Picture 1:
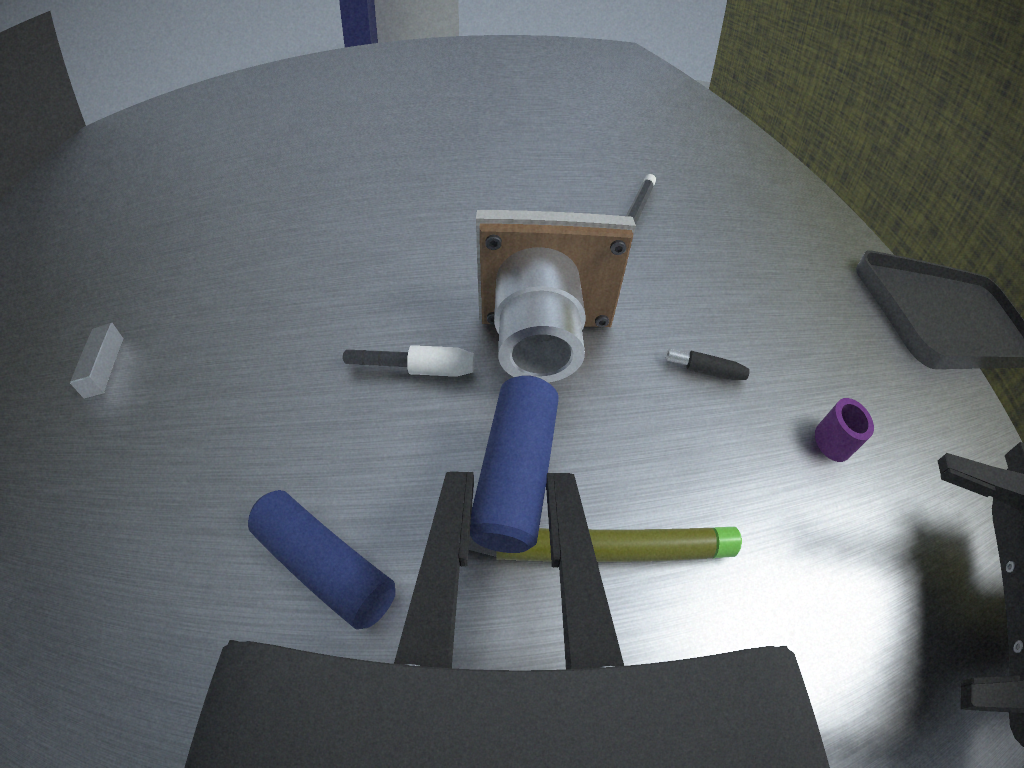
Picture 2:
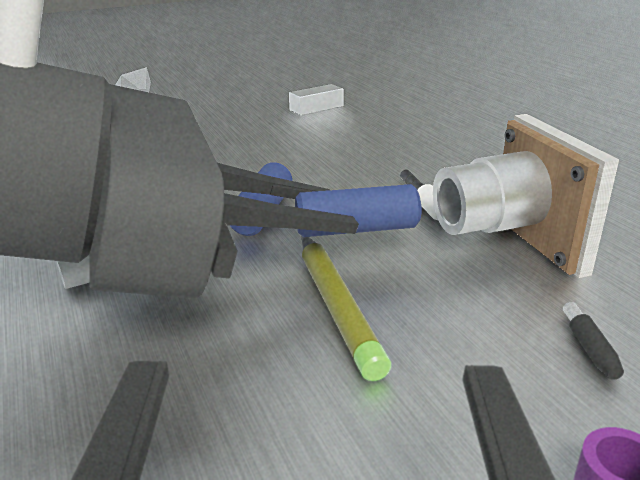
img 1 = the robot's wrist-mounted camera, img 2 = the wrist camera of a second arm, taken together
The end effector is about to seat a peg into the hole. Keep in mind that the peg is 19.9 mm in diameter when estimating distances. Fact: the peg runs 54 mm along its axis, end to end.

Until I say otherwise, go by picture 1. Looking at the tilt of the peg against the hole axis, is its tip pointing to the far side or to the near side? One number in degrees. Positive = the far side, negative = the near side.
1.2
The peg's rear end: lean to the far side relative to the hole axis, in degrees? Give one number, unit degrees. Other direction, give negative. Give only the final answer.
-1.2
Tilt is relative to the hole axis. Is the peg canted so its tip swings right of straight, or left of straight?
Right
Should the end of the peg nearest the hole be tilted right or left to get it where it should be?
left
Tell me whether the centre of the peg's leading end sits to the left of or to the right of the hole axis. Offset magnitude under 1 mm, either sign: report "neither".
left
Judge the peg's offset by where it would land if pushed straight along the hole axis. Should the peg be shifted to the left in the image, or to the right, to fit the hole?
It should be shifted to the right.
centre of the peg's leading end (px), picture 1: (530, 390)
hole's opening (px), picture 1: (541, 356)
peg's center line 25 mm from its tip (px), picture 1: (518, 454)
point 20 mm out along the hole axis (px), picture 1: (543, 402)
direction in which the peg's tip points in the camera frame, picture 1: [0.17, -0.77, 0.62]
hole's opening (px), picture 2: (448, 201)
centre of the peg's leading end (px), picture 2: (416, 205)
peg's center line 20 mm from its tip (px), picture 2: (373, 209)
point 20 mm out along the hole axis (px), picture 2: (408, 208)
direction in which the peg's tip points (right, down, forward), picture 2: [0.99, -0.09, 0.12]
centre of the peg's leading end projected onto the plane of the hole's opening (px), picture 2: (443, 201)
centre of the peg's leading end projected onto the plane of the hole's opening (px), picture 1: (529, 359)
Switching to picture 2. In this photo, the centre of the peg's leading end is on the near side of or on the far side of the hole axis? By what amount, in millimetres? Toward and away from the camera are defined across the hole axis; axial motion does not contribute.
far side, 4.5 mm
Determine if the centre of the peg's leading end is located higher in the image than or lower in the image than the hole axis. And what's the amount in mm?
higher, 0.6 mm
